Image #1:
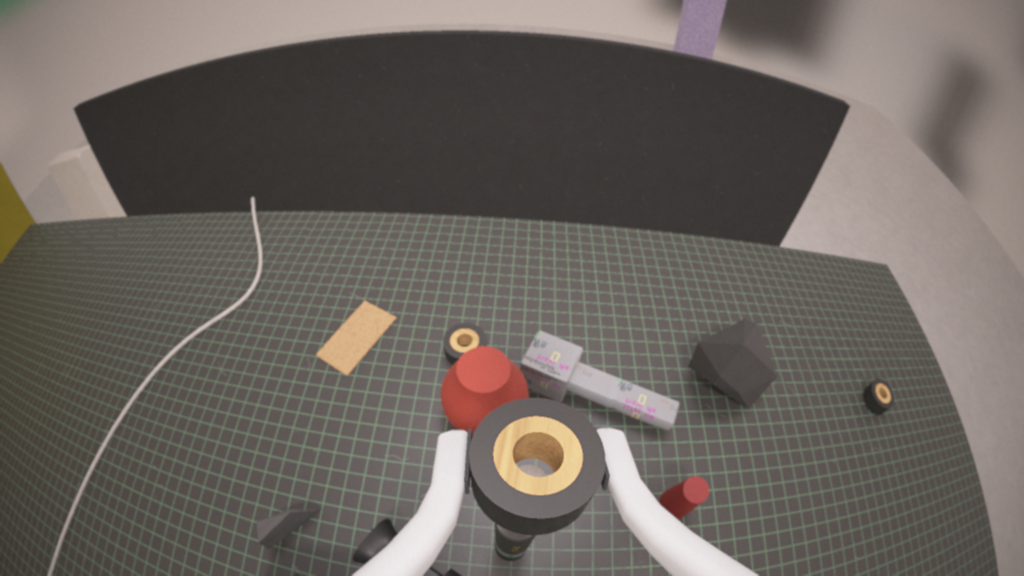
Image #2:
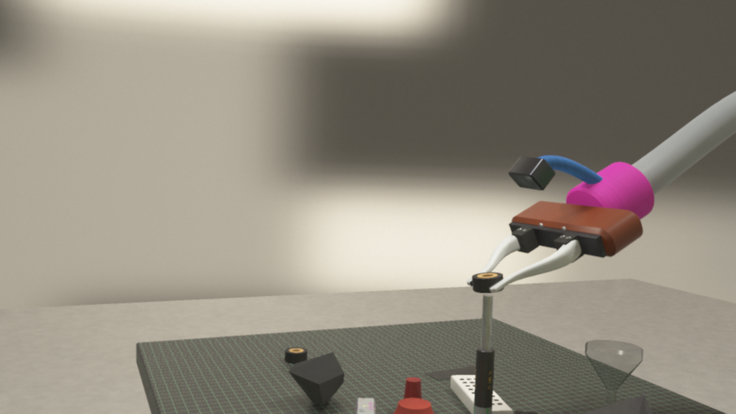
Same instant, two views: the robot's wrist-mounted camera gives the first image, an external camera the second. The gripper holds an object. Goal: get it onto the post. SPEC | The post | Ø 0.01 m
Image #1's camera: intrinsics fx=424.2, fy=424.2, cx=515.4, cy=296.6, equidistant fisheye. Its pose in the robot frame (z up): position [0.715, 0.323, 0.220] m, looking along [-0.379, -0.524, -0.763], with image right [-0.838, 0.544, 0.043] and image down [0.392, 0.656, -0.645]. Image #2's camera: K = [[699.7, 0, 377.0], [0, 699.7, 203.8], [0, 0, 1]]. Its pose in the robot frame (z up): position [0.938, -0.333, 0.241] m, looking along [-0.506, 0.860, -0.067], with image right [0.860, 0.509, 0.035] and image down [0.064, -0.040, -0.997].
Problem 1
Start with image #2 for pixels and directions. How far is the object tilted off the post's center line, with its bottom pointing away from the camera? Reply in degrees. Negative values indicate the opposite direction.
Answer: 3
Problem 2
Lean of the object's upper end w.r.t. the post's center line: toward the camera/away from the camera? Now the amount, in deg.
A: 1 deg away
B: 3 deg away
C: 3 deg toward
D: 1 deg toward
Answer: C
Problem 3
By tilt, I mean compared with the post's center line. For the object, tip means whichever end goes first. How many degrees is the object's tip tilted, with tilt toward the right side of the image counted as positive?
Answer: 7°
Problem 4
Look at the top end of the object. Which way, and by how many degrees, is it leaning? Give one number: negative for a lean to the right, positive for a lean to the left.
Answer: +7°
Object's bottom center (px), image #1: (532, 478)
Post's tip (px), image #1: (528, 482)
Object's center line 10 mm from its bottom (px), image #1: (536, 461)
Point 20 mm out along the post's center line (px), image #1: (535, 459)
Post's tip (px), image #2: (488, 295)
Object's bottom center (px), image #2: (488, 289)
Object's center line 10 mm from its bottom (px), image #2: (487, 279)
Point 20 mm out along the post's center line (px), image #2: (489, 275)
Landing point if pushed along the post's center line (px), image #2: (488, 295)
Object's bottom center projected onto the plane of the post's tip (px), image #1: (530, 484)
